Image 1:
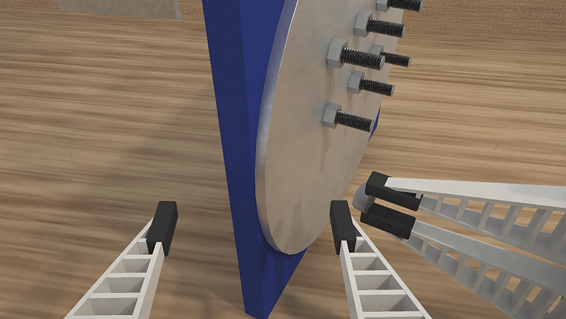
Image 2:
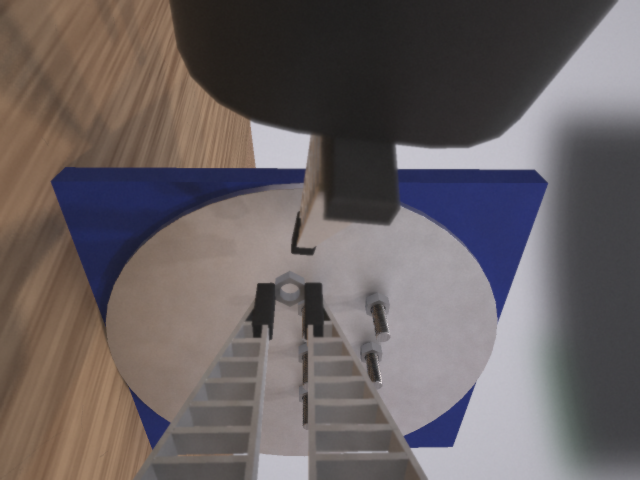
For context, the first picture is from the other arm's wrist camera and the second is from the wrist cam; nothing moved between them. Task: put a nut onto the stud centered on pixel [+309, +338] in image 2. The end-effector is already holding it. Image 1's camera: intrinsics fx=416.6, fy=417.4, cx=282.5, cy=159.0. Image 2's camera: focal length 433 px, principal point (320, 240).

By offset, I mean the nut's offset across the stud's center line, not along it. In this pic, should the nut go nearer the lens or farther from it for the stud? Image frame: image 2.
Farther
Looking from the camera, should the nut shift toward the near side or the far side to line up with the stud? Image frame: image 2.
Far side
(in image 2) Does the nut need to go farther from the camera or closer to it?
Farther from the camera, by 33.9 mm.
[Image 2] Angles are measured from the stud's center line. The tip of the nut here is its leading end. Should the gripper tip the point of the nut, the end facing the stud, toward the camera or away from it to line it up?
Toward the camera
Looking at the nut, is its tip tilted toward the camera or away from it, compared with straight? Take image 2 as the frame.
away
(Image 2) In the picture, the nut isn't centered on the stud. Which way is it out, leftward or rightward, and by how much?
Leftward, 7.3 mm
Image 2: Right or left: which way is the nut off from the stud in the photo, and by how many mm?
Left, 7.3 mm
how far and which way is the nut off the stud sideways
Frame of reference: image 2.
7.3 mm left
